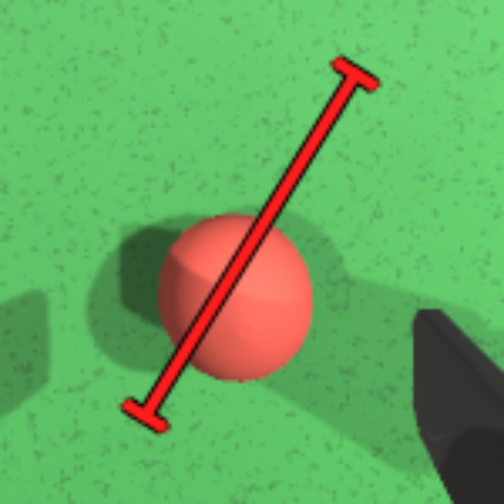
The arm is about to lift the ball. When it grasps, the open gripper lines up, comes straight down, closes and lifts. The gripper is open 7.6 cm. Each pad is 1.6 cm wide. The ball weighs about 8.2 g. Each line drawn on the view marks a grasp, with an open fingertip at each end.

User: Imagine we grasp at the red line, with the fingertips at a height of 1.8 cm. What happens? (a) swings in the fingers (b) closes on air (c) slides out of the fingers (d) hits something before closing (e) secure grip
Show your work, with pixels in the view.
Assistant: Open fingertips: [145, 416] and [355, 74]
Way in: clear.
The fingers overlap it by 1.2 cm from their tips.
Width at the pads: 2.8 cm
Once gripped, the pads press on it about 10° from head-on.
Weight: about 8.2 g
Center of mass: [234, 295], 0.3 cm horizontally from the middle of where it's gripped
The pads can hold that.
Answer: e
